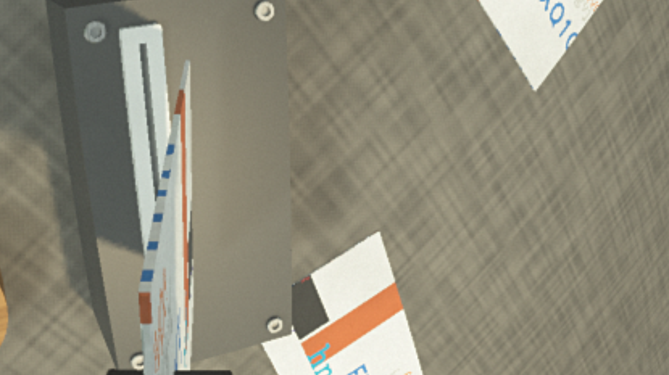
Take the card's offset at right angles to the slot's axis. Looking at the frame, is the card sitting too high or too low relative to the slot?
Too low
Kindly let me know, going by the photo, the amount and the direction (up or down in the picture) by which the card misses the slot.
Down, 1.9 mm
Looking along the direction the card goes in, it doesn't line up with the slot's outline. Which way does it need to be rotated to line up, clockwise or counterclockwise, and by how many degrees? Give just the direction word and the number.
counterclockwise 4
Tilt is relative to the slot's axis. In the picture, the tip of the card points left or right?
right
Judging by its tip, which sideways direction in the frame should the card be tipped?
Left
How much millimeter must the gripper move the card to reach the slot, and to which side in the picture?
4.5 mm to the left
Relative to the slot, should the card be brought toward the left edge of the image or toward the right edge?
It should be brought toward the left edge.
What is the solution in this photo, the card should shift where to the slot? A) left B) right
A
